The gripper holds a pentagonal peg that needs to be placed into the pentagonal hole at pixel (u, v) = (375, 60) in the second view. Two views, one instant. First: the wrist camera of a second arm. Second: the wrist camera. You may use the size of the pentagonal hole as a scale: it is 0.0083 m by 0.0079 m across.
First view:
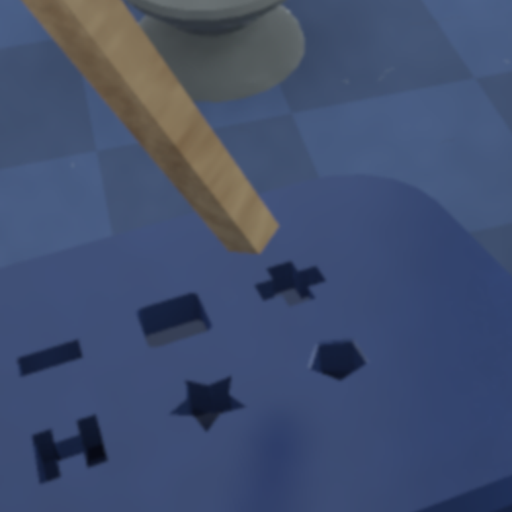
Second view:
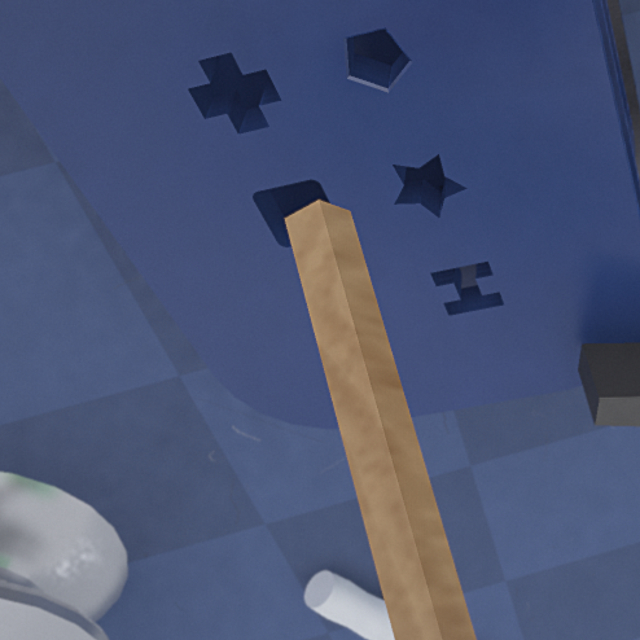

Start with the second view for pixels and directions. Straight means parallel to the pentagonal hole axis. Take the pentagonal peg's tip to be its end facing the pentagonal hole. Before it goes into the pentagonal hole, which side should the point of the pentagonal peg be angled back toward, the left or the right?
It should be angled back toward the right.
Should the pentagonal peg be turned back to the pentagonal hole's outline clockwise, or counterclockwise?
clockwise
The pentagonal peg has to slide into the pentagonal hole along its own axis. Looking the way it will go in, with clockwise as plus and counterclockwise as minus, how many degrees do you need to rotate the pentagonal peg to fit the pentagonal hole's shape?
+10.7°
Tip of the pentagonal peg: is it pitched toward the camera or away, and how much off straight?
Toward, 12.6°
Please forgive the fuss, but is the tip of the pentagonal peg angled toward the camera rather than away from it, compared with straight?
Yes
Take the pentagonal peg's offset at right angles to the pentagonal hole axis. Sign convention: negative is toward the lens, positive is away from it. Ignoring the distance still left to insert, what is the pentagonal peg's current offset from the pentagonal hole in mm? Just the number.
11.4
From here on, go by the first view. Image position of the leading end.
(251, 232)
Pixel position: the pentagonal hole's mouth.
(337, 358)
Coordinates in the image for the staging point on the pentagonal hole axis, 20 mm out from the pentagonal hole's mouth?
(328, 250)
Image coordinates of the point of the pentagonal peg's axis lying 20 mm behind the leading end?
(186, 146)
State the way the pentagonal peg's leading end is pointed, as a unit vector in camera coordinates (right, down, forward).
[0.38, 0.50, 0.78]
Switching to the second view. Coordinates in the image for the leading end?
(317, 221)
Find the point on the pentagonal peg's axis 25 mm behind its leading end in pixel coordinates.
(367, 401)
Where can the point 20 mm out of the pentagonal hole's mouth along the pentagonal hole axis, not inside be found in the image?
(357, 148)
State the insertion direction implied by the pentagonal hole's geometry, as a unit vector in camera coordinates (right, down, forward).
[-0.01, -0.73, 0.68]
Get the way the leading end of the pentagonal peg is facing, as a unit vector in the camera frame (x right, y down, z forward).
[-0.31, -0.87, 0.38]
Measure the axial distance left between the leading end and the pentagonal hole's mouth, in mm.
20.4
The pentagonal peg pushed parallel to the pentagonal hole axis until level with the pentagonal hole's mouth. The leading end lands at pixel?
(338, 127)
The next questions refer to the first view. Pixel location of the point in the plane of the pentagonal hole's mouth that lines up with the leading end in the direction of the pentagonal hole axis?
(267, 339)
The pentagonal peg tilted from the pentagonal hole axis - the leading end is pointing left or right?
right
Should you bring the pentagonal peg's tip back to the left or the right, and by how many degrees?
The left, 17.2°
